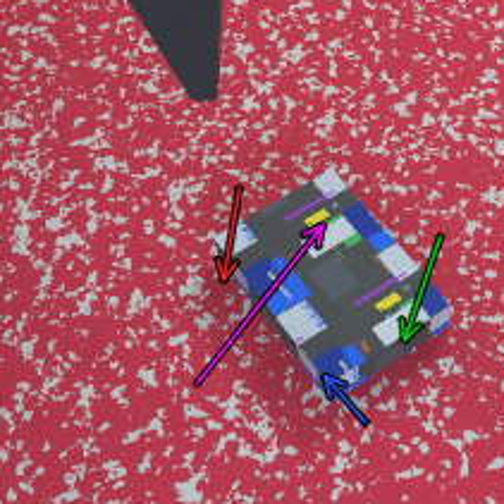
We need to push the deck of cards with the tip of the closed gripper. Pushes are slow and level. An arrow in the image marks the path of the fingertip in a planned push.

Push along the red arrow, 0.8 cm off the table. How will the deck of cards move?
It slides, and turns counterclockwise by about 25° (seen from above).
